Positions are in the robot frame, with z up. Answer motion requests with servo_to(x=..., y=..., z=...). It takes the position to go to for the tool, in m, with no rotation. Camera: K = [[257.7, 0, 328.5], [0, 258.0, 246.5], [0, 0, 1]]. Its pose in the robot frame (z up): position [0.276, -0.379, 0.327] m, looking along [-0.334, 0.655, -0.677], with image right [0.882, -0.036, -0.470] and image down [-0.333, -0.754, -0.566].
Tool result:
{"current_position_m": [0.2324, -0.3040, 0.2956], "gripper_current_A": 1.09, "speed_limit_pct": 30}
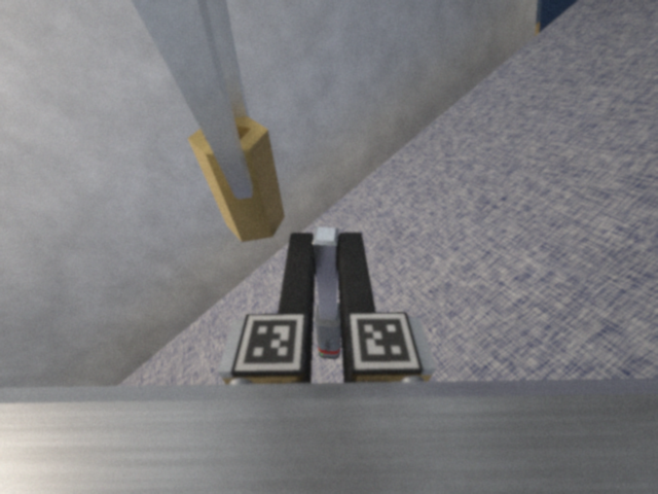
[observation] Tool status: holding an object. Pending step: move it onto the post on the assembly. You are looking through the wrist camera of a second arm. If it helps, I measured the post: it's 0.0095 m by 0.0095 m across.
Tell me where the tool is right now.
[0.2324, -0.3040, 0.2956]
